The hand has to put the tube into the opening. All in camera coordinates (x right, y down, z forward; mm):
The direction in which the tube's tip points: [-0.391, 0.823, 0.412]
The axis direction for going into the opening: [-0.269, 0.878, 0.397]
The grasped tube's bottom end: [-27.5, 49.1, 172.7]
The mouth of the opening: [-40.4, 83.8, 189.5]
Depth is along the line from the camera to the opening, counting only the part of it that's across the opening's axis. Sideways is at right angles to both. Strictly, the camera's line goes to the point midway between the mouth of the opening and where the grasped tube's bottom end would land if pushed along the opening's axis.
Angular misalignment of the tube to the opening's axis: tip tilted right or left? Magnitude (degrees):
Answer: 7.5° left
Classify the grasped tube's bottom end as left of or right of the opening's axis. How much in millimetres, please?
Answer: 2 mm right
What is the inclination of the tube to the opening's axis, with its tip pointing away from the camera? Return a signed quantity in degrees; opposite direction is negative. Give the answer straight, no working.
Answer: +1.9
